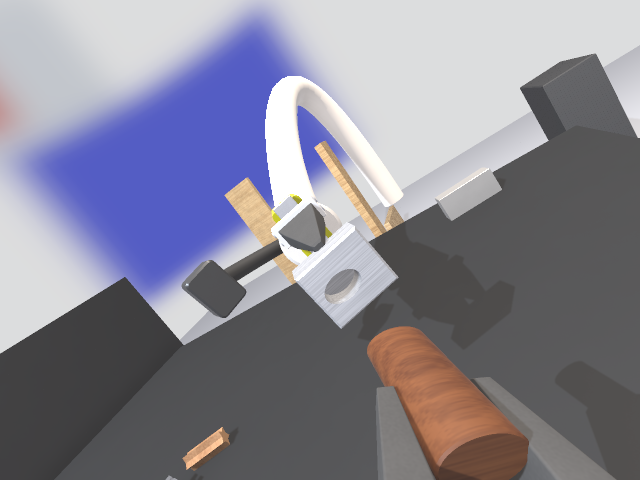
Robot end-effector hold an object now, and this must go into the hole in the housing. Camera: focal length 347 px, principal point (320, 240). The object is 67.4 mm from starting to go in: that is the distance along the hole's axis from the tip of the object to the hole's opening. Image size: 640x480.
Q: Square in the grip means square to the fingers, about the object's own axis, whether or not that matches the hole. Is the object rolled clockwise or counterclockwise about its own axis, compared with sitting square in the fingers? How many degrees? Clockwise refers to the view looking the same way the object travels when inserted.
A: counterclockwise, 6°

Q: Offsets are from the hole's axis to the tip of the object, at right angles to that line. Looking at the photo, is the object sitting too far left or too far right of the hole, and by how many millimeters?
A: Too far right, 2.3 mm

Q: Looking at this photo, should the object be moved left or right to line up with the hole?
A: It should be moved left.

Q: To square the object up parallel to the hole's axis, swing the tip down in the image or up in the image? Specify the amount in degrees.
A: down, 1°

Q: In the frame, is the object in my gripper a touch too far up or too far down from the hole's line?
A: up

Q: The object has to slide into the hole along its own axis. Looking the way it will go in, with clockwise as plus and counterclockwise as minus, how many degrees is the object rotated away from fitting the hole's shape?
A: +32°

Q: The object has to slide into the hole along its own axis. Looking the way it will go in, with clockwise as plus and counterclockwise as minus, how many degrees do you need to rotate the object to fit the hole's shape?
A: -32°

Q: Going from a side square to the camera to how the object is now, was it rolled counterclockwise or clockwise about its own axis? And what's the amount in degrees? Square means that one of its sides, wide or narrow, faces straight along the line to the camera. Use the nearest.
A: clockwise, 27°
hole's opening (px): (343, 286)
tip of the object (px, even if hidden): (396, 345)
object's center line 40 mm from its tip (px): (467, 439)
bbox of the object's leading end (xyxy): [368, 327, 424, 363]
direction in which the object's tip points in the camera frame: [-0.14, -0.18, 0.97]
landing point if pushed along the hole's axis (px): (347, 284)
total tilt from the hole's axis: 1°
